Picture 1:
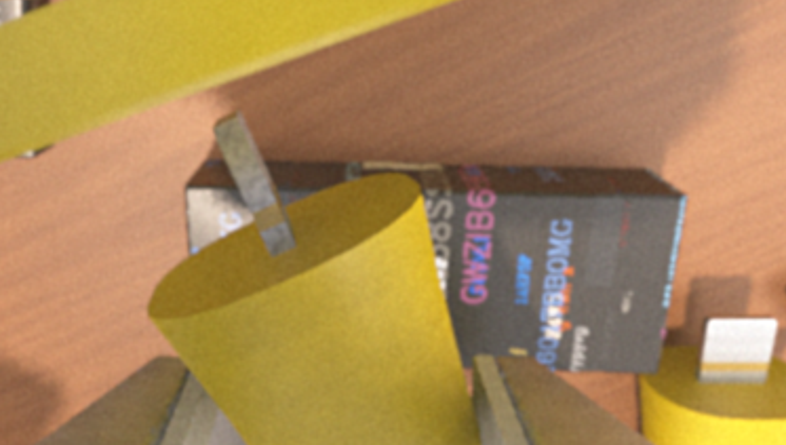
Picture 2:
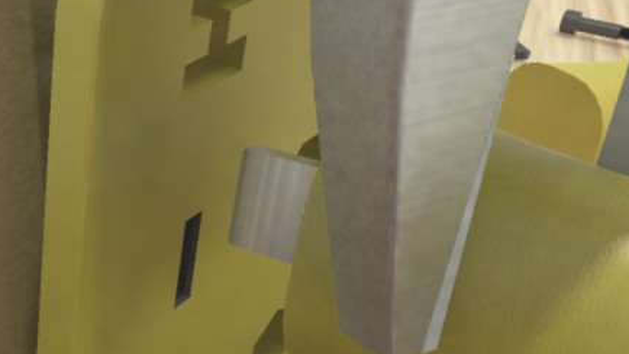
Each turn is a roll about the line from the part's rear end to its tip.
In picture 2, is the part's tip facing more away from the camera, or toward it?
Away
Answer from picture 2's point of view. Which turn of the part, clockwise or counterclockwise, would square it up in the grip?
Counterclockwise
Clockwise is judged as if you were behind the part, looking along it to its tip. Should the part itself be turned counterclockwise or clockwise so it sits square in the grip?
Counterclockwise
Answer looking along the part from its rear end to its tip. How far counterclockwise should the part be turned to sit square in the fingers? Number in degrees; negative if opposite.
+7
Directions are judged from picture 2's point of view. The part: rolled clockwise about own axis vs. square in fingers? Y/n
Yes
